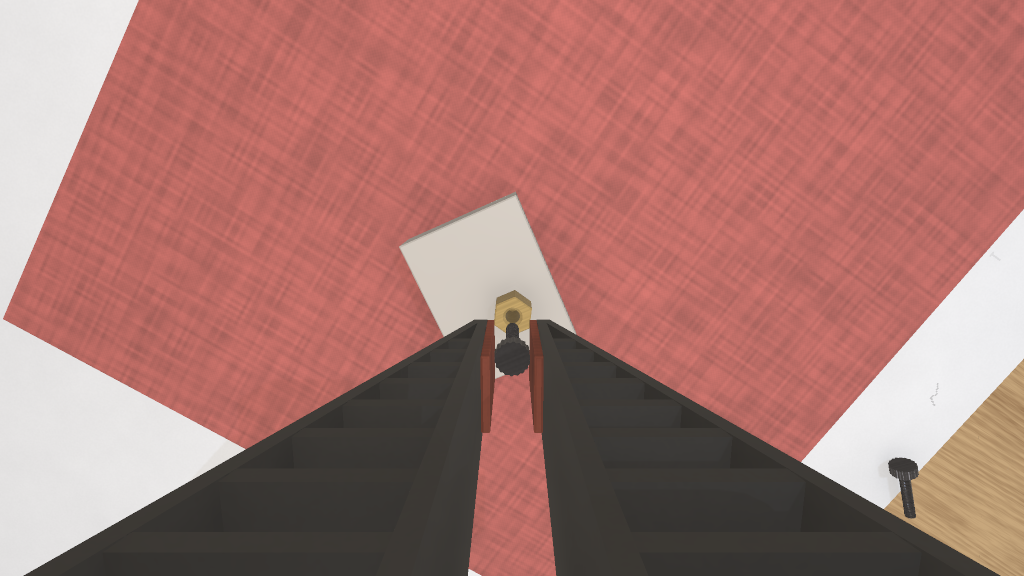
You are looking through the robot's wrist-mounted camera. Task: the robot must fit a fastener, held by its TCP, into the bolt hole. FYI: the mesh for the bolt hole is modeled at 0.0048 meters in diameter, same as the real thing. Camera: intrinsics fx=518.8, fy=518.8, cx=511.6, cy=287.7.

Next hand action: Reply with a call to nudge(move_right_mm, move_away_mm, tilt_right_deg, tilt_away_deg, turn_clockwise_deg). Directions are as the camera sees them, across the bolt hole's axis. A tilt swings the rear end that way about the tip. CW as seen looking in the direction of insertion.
nudge(0.1, 0.3, 0, 0, 0)
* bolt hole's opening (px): (512, 317)
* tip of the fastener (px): (512, 328)
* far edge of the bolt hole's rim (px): (512, 324)
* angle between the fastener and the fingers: 4°
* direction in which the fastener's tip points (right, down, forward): [0.00, -0.24, 0.97]
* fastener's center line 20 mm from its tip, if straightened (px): (512, 352)
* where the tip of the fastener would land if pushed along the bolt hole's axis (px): (512, 316)
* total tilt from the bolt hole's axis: 0°
